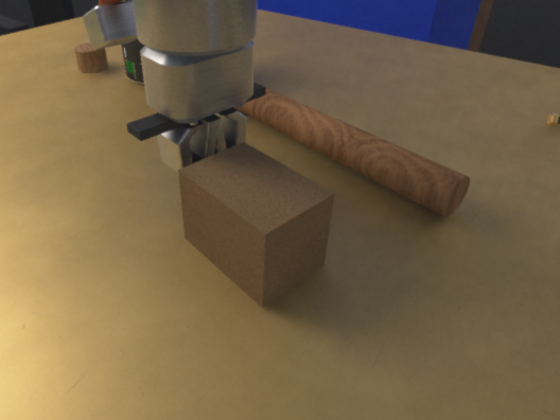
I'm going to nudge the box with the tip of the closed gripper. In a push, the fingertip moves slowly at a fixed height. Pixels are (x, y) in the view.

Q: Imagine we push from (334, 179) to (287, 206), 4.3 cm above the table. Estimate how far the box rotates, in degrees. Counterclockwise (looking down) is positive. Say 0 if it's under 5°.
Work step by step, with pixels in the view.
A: In the view, it goes mostly left.
The center of mass is at (252, 218). Projected to the push's height, it's at (252, 190).
The push's line passes below the center of mass.
Pushing left, below the center of mass, turns it clockwise.
Answer: -33
